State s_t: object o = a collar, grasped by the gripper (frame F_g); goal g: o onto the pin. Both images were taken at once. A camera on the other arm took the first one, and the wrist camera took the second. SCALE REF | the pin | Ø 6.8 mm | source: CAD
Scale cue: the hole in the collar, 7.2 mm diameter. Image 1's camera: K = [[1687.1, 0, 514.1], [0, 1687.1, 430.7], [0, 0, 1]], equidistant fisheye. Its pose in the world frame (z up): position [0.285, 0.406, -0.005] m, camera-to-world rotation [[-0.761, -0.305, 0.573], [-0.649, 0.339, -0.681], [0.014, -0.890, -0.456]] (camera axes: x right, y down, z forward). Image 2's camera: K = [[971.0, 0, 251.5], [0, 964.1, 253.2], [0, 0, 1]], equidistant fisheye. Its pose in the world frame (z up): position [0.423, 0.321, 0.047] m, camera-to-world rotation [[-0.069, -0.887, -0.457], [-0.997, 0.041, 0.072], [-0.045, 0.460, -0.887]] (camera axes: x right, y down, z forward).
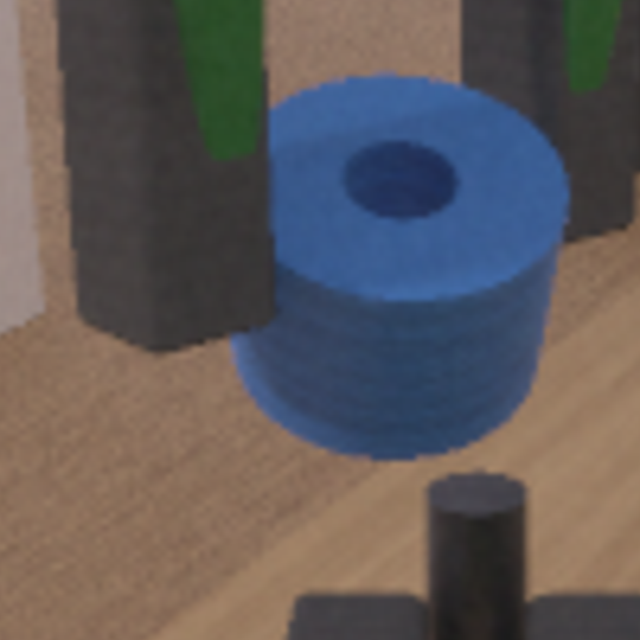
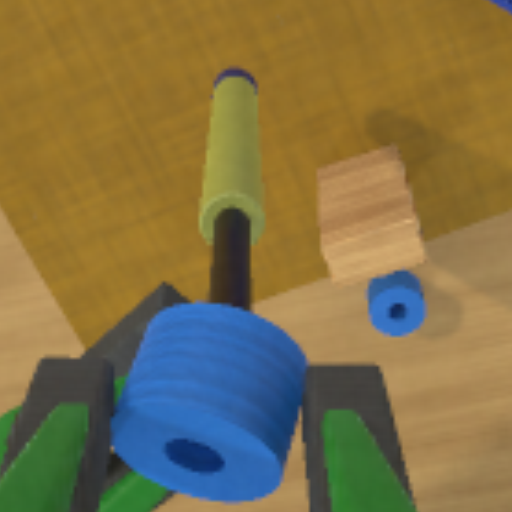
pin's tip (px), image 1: (476, 492)
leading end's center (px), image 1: (385, 343)
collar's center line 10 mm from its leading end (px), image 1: (395, 235)
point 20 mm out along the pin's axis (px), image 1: (474, 194)
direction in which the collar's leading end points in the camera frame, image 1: [-0.11, 0.64, 0.76]
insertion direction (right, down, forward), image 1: [0.00, 0.93, 0.37]
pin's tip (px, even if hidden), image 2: (228, 382)
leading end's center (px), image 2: (227, 355)
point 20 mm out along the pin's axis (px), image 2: (226, 469)
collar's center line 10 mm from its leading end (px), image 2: (205, 422)
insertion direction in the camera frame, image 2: [-0.01, -0.40, 0.92]
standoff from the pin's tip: 8 mm
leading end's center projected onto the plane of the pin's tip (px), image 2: (228, 325)
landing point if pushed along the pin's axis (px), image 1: (388, 455)
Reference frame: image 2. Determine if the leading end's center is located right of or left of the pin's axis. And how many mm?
0 mm
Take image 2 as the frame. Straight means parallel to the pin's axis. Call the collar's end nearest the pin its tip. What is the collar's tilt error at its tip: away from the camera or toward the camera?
The tip is off by 25° toward the camera.
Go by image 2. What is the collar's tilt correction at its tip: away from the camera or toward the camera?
The tip needs 25° away from the camera.
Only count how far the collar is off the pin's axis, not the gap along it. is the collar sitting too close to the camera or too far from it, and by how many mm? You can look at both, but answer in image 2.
too close to the camera, 9 mm
